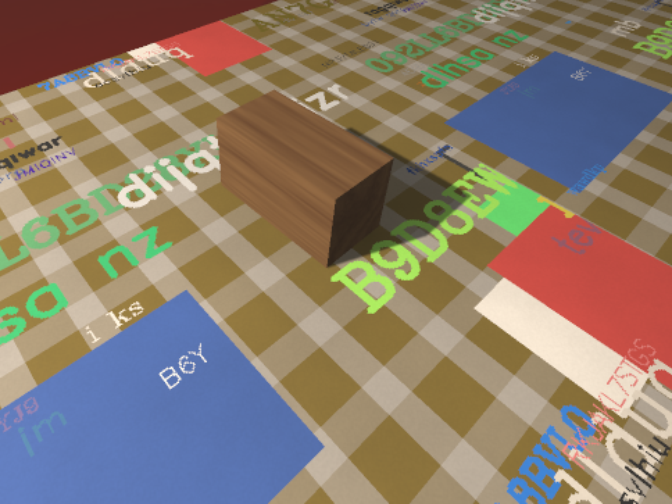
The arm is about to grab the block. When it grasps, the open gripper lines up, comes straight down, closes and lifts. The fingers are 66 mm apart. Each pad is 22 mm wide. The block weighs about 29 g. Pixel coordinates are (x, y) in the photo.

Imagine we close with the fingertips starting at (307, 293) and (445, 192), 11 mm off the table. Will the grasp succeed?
No.
